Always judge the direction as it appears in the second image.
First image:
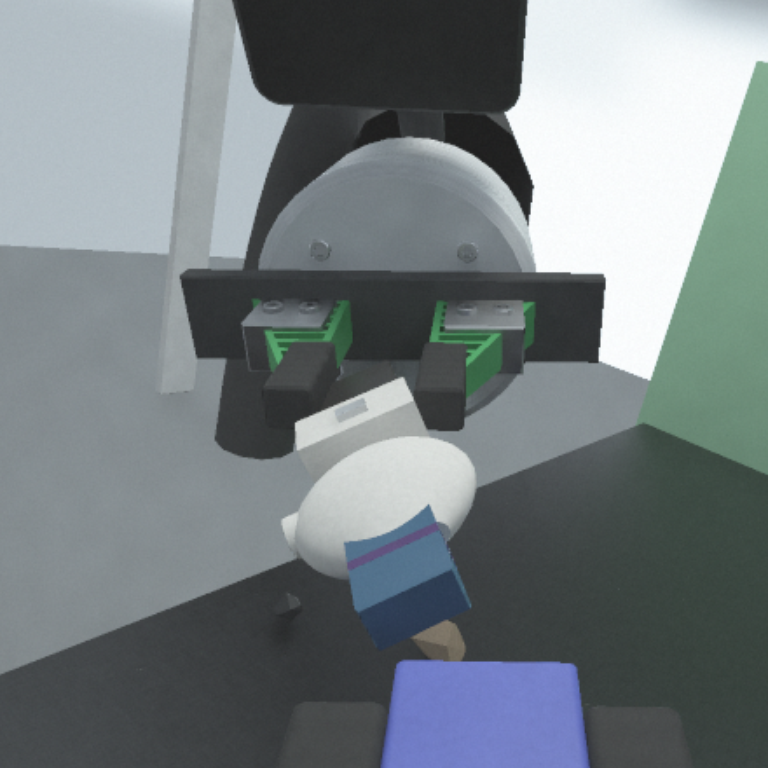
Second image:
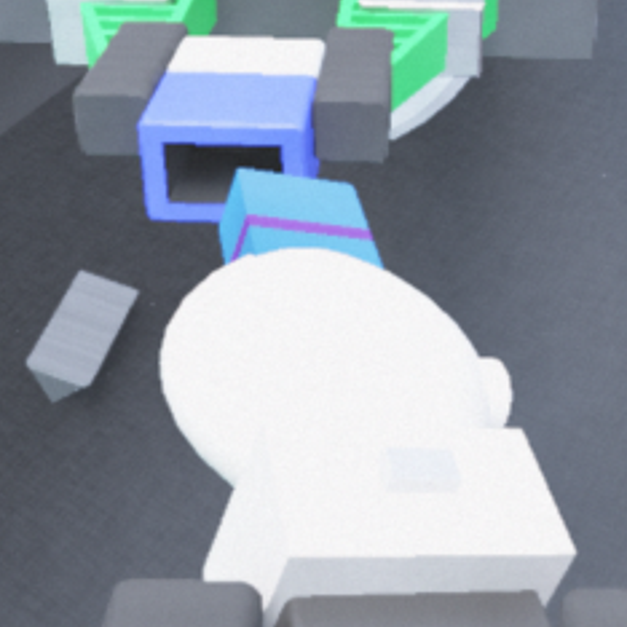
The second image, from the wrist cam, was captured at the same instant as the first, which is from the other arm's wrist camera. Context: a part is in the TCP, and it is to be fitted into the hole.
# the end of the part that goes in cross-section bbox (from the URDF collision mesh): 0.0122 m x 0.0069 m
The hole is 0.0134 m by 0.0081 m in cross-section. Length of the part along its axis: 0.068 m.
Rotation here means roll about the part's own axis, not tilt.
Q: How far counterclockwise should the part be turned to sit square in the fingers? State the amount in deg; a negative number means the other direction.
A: +19
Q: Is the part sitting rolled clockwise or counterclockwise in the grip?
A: clockwise
